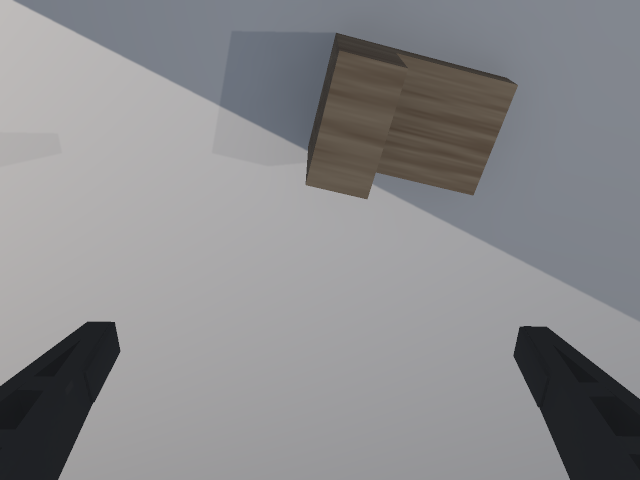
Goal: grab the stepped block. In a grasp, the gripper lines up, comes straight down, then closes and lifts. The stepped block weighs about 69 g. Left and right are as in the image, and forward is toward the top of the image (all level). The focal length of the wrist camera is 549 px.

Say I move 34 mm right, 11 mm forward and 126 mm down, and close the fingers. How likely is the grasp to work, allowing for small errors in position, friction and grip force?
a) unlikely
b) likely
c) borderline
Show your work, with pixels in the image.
Open fingertips: [304, 117] and [505, 119]
Their height above the table: 41 mm
Way in: clear.
The fingers overlap it by 11 mm from their tips.
Width at the pads: 27 mm
Once gripped, the pads press on it about 10° from head-on.
Weight: about 69 g
Center of mass: [385, 117], 15 mm horizontally from the middle of where it's gripped
The pads can hold that.
Answer: b
